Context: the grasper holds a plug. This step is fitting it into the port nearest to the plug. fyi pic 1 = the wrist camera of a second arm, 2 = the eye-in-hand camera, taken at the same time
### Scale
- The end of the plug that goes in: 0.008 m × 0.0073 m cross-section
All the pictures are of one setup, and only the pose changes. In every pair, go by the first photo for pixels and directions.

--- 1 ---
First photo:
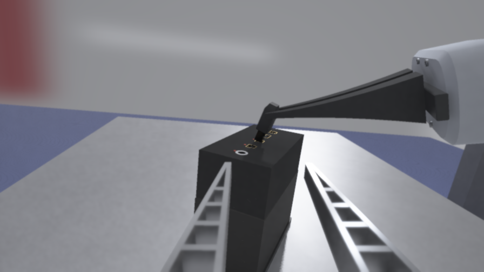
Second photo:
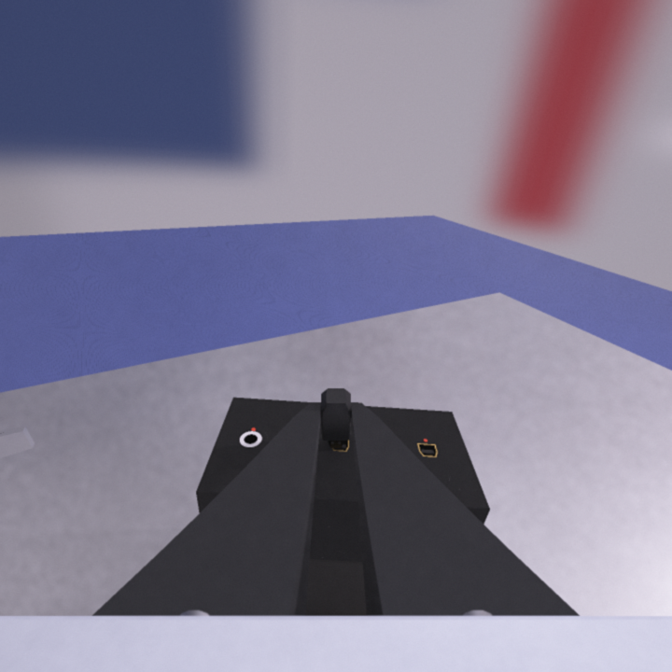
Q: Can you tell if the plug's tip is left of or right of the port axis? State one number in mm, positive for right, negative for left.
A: -1
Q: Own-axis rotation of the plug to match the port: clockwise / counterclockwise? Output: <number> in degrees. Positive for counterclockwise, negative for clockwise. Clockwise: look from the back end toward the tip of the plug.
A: -1.3
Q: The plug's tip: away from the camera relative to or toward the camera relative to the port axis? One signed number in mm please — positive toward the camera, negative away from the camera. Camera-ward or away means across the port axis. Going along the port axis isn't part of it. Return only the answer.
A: 2

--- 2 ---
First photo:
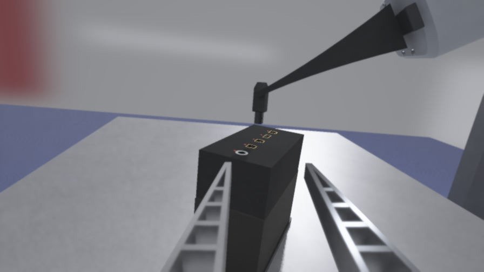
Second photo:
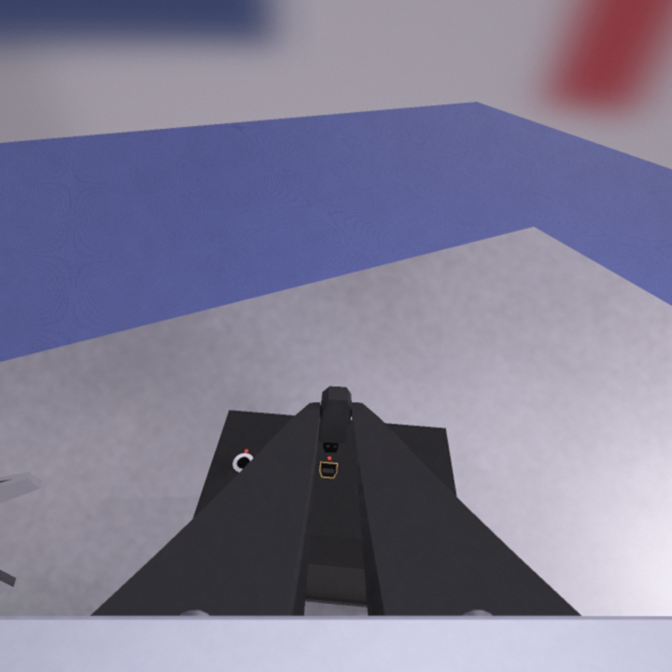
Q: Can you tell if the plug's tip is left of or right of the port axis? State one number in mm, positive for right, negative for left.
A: -3
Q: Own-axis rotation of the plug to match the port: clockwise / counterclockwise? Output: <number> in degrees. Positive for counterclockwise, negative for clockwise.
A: -4.2
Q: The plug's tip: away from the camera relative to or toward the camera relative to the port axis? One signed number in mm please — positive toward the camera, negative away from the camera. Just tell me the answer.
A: -1

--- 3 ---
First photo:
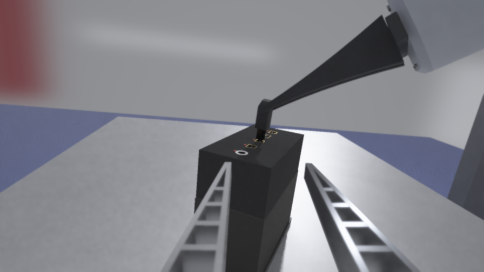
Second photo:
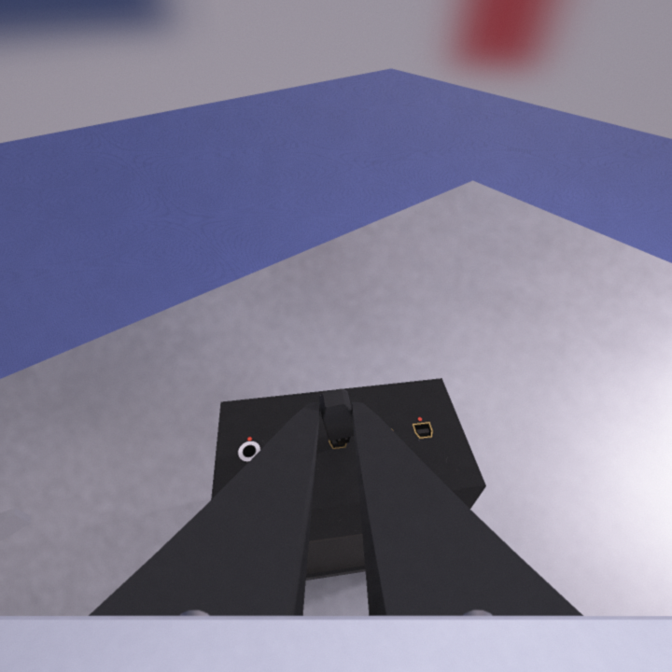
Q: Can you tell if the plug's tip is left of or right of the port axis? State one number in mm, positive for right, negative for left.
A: 0
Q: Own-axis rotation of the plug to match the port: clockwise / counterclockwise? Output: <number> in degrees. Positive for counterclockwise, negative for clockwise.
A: -1.8
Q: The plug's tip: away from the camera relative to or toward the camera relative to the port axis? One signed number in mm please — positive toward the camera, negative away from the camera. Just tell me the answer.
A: -2
